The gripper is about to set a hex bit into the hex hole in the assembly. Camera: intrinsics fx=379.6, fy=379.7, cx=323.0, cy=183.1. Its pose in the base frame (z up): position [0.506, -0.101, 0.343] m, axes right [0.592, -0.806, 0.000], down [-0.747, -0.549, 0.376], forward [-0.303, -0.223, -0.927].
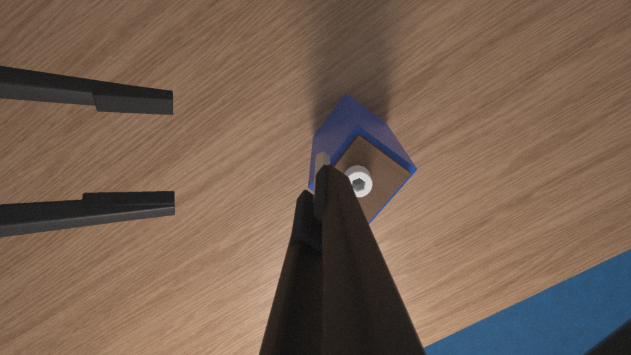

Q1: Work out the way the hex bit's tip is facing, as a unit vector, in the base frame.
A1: [0.00, 0.00, -1.00]
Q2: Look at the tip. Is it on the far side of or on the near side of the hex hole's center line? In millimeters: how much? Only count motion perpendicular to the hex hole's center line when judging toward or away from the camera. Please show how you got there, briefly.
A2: Tip at (322, 158), hex hole at (358, 184)
Gap along the axis ≈ 19.9 mm
Pushed straight in, it lands at (322, 147)
Its miss has a component of 41.5 px to the near side
Scale that way ≈ 1.65 px/mm
Offset = 41.5 / 1.65 = 25.2 mm
So: 25.2 mm to the near side
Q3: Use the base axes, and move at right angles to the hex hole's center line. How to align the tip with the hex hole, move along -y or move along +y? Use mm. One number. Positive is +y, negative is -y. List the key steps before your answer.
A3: Move right ≈ 17.6 mm, along [0.70, -0.72, 0.00]
Move to the far side ≈ 25.1 mm, along [-0.72, -0.70, 0.00]
y: 17.6 × -0.72 + 25.1 × -0.7 = -30.2 mm
So: -30.2
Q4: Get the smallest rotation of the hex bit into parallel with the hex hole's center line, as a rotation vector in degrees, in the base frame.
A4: [0, 0, 0]
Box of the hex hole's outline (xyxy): [352, 178, 365, 190]
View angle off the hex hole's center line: 23 deg
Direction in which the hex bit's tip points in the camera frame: [0.00, -0.38, 0.93]
